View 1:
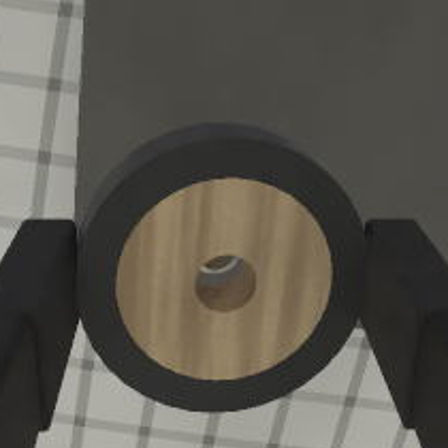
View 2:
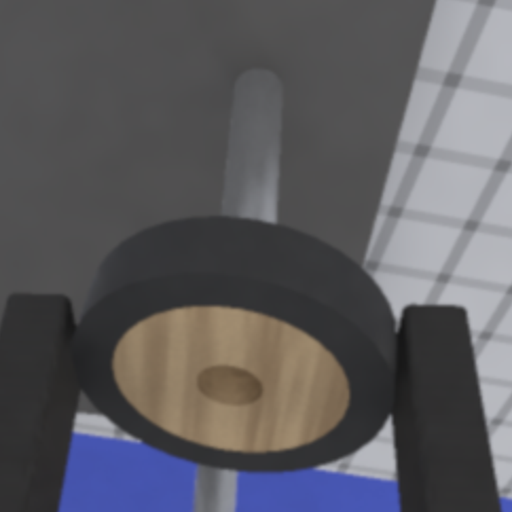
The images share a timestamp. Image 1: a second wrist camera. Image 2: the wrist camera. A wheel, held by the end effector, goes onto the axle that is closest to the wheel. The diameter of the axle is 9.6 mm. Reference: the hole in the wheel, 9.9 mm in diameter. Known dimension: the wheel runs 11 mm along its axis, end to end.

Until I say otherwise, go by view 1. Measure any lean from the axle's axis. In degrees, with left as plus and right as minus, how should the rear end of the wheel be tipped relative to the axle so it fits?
+5°

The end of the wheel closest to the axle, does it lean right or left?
It leans left.

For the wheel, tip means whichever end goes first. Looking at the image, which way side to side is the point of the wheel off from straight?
Left
